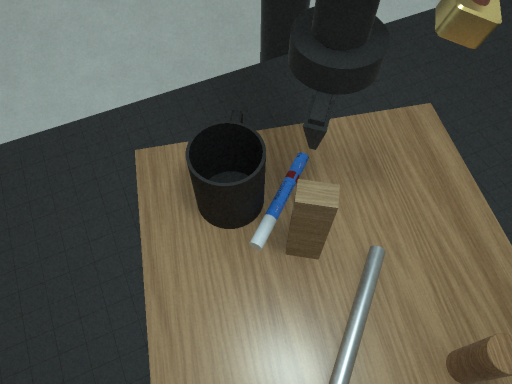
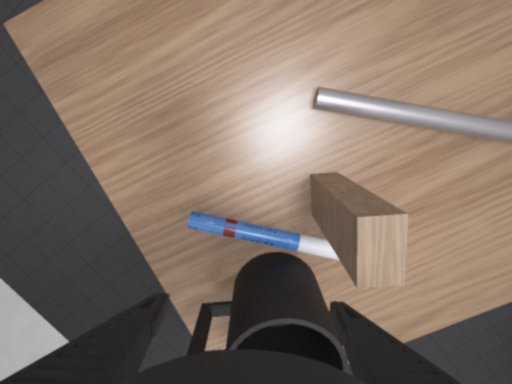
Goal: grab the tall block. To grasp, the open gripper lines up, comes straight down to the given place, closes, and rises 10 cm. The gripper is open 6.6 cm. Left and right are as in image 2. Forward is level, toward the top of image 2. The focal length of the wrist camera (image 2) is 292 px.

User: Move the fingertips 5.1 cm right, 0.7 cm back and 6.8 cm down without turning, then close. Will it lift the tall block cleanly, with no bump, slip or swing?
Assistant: Yes
